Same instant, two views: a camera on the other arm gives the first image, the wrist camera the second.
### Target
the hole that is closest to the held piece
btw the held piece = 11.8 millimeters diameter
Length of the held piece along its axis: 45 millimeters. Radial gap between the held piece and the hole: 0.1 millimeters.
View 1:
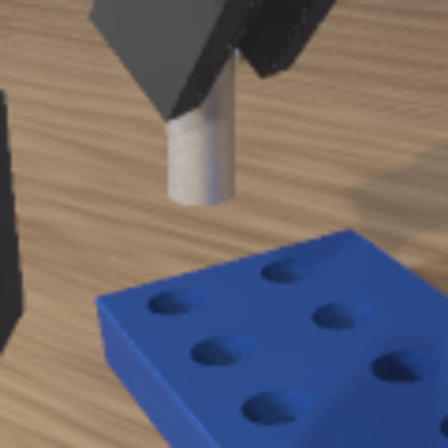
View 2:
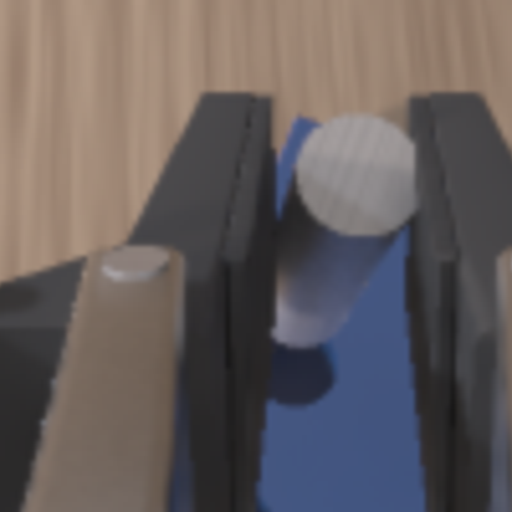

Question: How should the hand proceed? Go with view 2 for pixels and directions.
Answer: Tilt the held piece's back end 5.6° left and 3.1° up in the image, pivoting on its tip. Then guide it straight in.
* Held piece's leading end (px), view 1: [201, 194]
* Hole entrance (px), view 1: [222, 350]
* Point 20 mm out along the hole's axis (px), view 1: [209, 250]
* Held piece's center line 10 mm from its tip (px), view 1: [201, 139]
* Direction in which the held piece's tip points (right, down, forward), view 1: [-0.03, 0.96, 0.27]
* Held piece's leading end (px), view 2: [301, 298]
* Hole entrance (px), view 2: [295, 364]
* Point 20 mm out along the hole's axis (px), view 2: [299, 323]
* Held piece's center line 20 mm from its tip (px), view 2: [323, 252]
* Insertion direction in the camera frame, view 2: [-0.05, 0.44, 0.90]
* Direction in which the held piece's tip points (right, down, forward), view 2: [-0.15, 0.39, 0.91]
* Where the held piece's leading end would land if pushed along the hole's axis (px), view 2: [295, 365]
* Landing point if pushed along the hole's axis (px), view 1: [223, 350]
